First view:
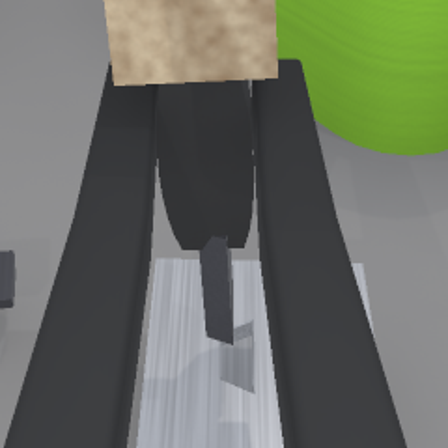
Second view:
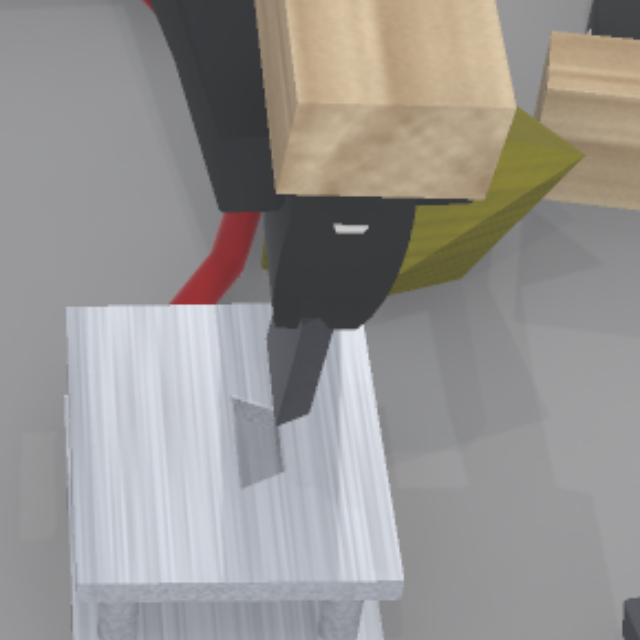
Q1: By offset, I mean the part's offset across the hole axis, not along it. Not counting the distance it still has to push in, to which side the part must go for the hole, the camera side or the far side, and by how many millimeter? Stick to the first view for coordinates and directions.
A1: To the far side, 0.8 mm.

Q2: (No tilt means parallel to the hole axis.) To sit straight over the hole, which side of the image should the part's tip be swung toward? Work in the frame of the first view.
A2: Left

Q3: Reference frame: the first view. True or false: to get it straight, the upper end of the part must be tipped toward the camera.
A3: True

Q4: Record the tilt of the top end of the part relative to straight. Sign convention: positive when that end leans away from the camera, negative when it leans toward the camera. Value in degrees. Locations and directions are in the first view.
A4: 6°

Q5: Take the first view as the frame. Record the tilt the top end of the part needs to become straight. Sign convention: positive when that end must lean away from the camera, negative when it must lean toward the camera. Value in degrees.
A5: -6°

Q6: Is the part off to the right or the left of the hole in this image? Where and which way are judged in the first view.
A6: The left
